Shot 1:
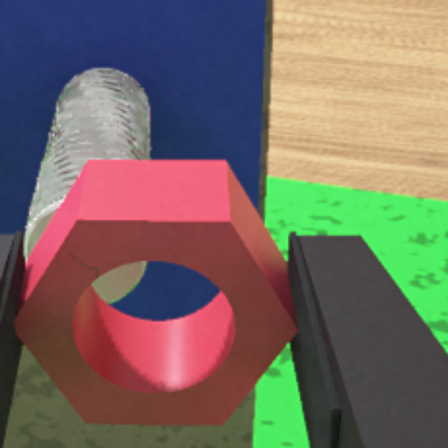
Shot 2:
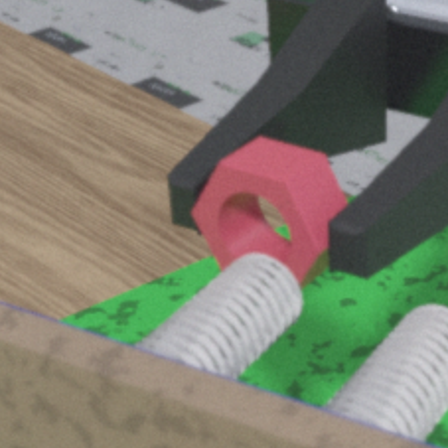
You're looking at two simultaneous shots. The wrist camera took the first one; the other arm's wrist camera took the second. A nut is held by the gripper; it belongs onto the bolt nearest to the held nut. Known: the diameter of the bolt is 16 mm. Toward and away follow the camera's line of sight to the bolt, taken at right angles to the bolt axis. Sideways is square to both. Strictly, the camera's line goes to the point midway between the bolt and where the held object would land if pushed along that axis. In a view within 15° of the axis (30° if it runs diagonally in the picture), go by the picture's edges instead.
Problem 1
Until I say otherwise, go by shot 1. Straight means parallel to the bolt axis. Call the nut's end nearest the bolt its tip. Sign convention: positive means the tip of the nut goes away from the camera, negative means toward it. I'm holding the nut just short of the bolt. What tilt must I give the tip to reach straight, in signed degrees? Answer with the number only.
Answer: 3
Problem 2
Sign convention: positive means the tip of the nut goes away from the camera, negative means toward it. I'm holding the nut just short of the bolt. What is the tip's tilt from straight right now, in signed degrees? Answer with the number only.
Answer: -3
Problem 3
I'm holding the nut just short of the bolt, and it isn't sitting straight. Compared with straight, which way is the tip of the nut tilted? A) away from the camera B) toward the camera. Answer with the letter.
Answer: B
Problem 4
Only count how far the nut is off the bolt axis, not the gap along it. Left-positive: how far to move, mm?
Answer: 8.5 mm
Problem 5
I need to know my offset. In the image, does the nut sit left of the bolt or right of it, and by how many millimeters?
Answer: Right of it, 8.5 mm
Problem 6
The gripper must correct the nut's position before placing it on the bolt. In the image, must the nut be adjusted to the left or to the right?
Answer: To the left
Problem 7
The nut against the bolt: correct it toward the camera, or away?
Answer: away
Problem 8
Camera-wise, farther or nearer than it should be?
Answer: Nearer
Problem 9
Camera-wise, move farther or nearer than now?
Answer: Farther
